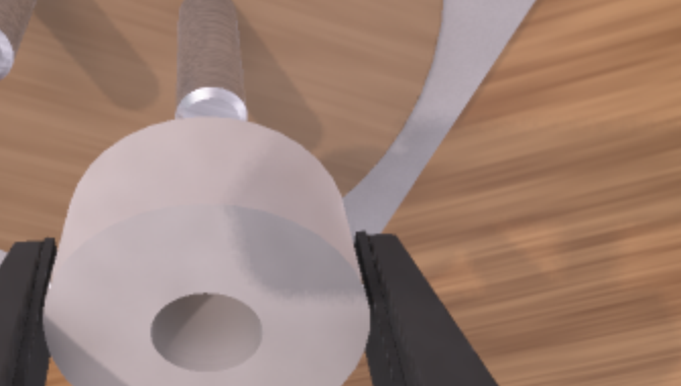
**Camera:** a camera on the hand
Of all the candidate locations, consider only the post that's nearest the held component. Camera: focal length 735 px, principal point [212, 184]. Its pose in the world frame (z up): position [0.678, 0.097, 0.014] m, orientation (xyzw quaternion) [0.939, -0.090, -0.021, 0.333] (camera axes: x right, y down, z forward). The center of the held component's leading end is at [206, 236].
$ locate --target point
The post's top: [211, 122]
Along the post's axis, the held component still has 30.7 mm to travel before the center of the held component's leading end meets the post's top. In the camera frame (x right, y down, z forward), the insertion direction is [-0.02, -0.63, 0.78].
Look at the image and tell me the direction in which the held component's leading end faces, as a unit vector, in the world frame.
[0.00, -0.07, -1.00]
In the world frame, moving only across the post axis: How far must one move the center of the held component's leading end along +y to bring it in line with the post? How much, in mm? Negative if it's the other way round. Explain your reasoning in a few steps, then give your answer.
Move right ≈ 1.1 mm, along [0.99, -0.16, 0.00]
Move to the far side ≈ 2.8 mm, along [-0.16, -0.99, 0.00]
y: 1.1 × -0.16 + 2.8 × -0.99 = -2.9 mm
Answer: -2.9
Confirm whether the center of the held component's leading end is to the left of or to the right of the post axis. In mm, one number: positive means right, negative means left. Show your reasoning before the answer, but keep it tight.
Leading end at [206, 236], post at [211, 122]
Gap along the axis ≈ 30.7 mm
Pushed straight on, it lands at [204, 108]
Its miss has a component of 6.8 px left
Scale that way ≈ 6.06 px/mm
Offset = 6.8 / 6.06 = 1.1 mm
Answer: -1.1
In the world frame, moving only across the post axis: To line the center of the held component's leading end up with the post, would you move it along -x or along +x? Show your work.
Move right ≈ 1.1 mm, along [0.99, -0.16, 0.00]
Move to the far side ≈ 2.8 mm, along [-0.16, -0.99, 0.00]
x: 1.1 × 0.99 + 2.8 × -0.16 = 0.6 mm
Answer: +x
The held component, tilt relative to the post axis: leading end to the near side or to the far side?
Far side
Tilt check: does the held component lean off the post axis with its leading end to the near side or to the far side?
Far side
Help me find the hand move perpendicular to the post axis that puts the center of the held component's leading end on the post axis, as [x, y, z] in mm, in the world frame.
[0.7, -3.0, 0.0]
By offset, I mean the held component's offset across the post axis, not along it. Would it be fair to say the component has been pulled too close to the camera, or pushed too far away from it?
pulled
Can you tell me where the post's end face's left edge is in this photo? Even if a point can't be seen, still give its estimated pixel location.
[182, 123]
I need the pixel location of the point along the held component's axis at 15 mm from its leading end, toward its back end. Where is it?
[206, 318]
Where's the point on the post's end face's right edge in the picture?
[240, 121]
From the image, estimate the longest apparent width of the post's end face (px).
58 px
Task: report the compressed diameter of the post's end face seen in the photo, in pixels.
48 px
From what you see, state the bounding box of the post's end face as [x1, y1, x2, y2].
[182, 97, 240, 145]
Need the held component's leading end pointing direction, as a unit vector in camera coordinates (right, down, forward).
[0.00, -0.57, 0.82]
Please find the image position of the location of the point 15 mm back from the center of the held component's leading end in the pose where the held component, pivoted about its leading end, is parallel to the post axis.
[208, 324]
